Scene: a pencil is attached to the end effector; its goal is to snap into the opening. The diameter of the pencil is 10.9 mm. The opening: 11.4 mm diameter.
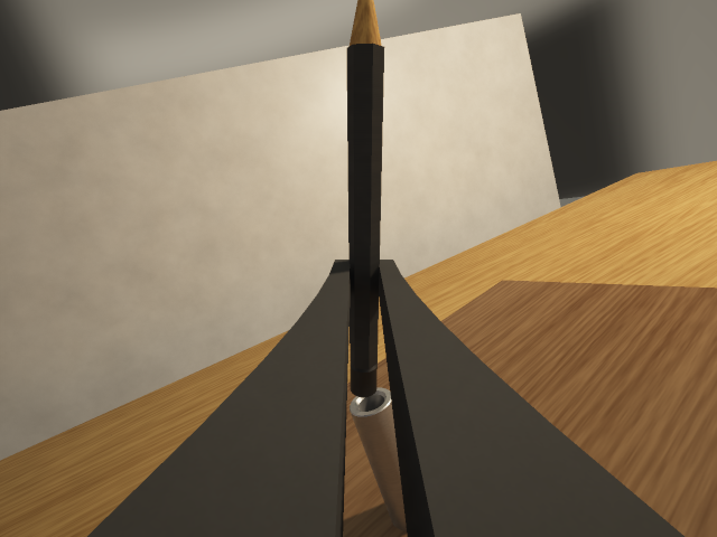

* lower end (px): (363, 390)
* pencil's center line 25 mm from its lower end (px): (363, 337)
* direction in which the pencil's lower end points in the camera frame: [0.00, 0.93, 0.37]
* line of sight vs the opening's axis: 58°
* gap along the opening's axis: 5.5 mm
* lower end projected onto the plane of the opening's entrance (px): (367, 401)
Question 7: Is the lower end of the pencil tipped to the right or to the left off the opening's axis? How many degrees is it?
16° left
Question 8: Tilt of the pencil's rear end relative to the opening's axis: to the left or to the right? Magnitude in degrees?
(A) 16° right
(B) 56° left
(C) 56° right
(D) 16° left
A
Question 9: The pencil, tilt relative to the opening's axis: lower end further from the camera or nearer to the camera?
further
